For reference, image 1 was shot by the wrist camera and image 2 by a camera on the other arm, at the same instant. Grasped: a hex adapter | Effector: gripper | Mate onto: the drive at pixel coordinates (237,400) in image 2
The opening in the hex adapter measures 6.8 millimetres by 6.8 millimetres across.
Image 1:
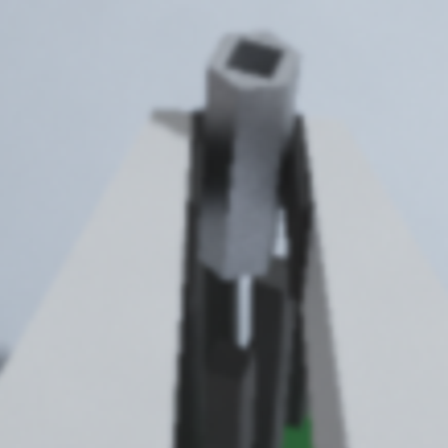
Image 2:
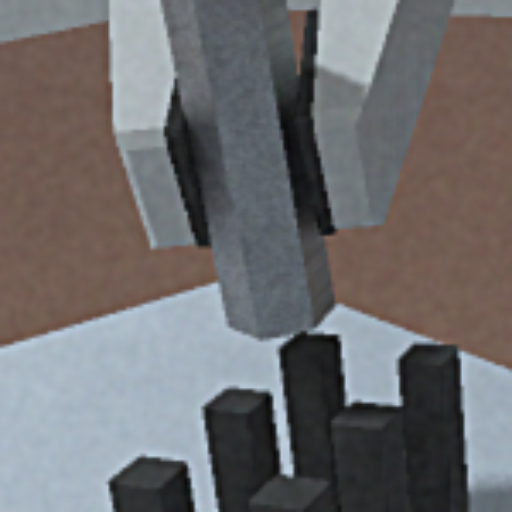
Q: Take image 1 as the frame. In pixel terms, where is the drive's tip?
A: [274, 270]

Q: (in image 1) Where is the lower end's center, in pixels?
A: [236, 250]

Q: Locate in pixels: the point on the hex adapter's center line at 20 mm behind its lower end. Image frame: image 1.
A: [245, 161]

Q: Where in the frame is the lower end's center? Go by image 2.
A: [282, 318]

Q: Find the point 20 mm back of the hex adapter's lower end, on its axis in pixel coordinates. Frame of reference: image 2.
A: [252, 157]

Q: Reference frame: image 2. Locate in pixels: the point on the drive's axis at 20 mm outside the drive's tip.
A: [214, 241]

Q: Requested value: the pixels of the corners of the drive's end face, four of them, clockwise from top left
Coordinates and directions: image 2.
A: [200, 408], [227, 387], [273, 392], [247, 413]

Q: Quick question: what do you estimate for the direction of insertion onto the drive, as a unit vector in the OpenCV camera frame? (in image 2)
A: [0.05, 0.91, 0.40]

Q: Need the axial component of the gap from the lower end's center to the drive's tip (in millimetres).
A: 9.0

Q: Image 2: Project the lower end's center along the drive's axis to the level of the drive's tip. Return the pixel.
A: [291, 386]

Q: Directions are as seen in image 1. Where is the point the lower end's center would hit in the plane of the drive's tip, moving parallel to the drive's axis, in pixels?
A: [236, 284]

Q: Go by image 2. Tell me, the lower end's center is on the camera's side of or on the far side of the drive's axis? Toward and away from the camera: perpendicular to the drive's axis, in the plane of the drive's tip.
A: far side

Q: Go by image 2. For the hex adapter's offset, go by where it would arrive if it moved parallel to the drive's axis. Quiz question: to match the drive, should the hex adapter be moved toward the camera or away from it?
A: Toward it

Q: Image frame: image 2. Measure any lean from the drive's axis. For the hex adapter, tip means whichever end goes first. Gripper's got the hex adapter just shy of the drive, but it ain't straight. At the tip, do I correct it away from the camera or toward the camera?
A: Toward

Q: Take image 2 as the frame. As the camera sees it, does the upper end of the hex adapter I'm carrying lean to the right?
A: No

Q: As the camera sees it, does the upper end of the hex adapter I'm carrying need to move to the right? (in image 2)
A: Yes

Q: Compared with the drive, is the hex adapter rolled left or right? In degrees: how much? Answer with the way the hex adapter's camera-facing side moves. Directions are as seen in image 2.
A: 4 degrees right

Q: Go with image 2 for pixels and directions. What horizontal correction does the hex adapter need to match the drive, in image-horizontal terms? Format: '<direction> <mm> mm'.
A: left 6.6 mm

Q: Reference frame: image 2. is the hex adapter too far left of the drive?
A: no
